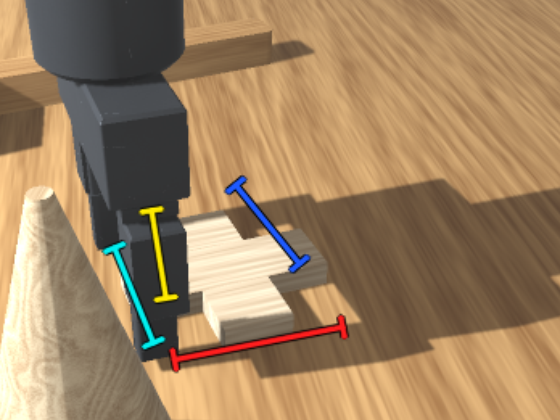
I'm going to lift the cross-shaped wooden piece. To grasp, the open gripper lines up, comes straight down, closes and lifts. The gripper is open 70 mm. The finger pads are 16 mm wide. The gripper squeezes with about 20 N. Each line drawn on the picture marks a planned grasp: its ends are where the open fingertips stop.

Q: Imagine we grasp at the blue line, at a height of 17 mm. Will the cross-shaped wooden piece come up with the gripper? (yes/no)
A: no
